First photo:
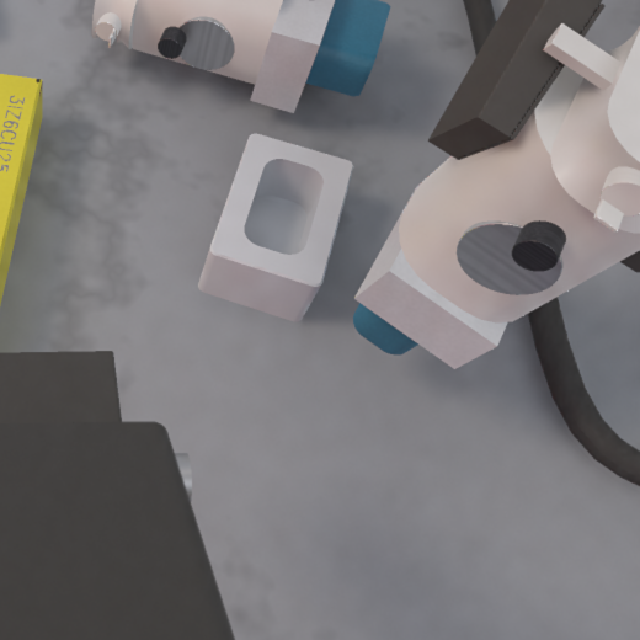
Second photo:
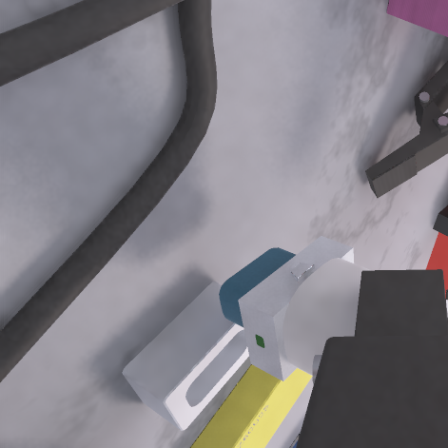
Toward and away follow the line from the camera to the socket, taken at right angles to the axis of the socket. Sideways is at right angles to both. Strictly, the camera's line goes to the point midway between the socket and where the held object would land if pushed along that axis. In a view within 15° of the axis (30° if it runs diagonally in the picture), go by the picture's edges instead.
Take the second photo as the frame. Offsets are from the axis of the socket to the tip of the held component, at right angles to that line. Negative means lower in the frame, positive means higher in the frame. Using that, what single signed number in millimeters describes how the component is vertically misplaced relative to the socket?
+25 mm
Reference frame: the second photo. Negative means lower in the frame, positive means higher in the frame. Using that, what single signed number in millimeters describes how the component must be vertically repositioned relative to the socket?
-25 mm
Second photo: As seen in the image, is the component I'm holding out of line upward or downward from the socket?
upward
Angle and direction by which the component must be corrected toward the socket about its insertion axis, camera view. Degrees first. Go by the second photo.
13° counterclockwise
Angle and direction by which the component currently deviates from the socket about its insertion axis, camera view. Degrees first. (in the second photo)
13° clockwise
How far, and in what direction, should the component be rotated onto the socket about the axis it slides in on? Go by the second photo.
13 degrees counterclockwise
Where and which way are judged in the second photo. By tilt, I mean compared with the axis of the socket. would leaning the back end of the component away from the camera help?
yes
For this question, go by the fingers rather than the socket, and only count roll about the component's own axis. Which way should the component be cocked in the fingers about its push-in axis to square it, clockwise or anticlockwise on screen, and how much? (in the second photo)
anticlockwise, 3°
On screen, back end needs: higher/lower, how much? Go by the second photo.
Lower, 4°
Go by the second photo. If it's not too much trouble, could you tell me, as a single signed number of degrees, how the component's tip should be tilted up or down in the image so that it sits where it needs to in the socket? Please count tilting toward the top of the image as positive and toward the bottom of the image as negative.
+4°
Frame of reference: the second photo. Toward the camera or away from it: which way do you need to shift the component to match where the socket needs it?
Away
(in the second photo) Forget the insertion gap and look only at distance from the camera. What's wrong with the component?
Too close to the camera.
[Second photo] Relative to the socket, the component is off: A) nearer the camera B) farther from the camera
A
